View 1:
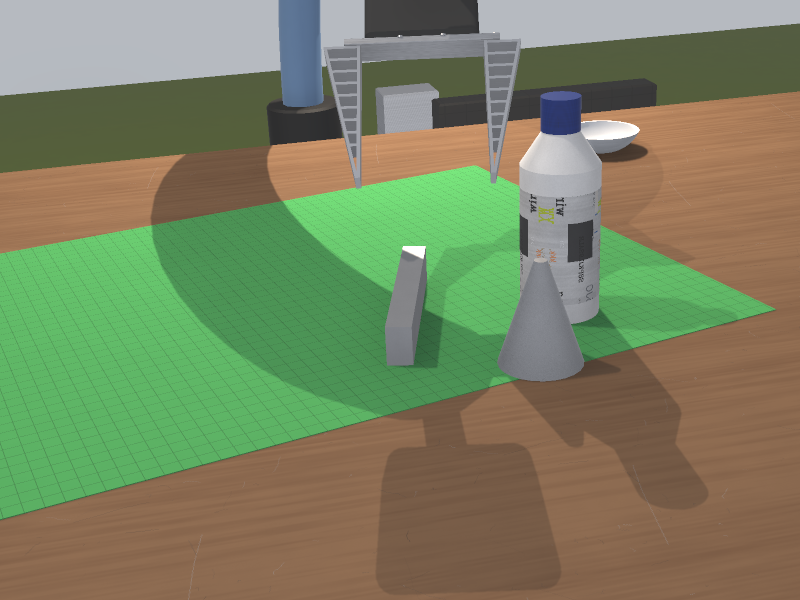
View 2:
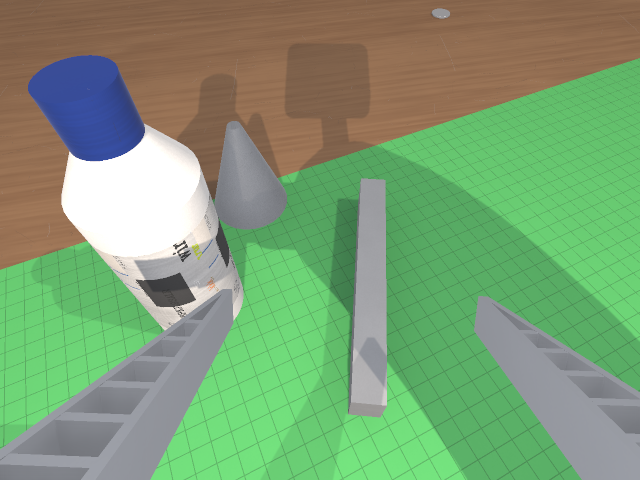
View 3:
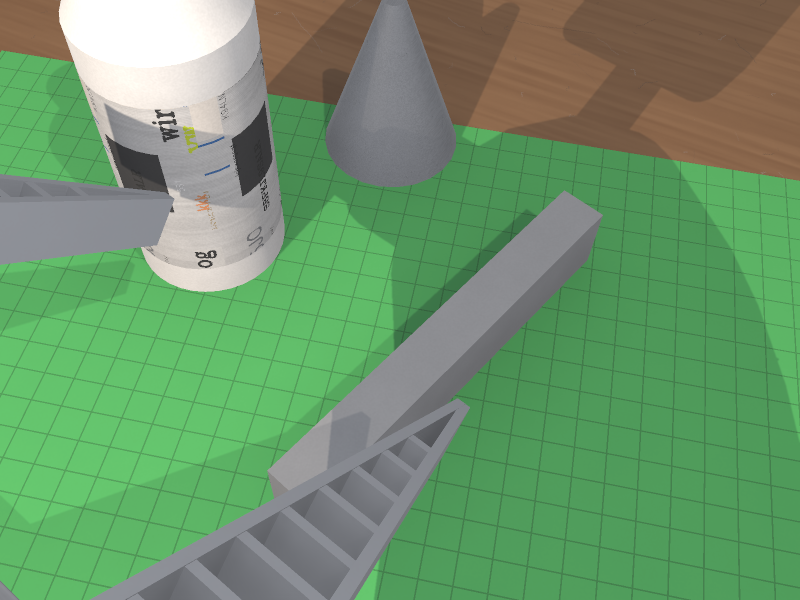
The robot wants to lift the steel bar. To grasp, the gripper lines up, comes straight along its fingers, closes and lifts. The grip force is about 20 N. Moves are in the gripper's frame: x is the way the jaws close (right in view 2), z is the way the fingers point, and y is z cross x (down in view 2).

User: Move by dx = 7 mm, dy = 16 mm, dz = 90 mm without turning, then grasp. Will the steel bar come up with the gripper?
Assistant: Yes

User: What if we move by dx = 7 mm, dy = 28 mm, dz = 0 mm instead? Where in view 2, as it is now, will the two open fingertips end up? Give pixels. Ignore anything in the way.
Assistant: [252, 366] and [486, 375]

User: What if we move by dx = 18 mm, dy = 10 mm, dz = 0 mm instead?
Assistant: [276, 329] and [517, 337]

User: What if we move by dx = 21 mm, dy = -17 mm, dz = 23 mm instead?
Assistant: [291, 250] and [510, 256]

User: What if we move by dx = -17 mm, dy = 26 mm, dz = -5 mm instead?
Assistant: [191, 369] and [431, 377]

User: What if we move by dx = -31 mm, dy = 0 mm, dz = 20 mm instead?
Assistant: [176, 286] and [390, 292]

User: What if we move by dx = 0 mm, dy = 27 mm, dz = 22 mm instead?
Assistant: [246, 338] and [452, 345]

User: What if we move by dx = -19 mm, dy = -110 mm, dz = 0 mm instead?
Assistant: [163, 2] and [456, 5]
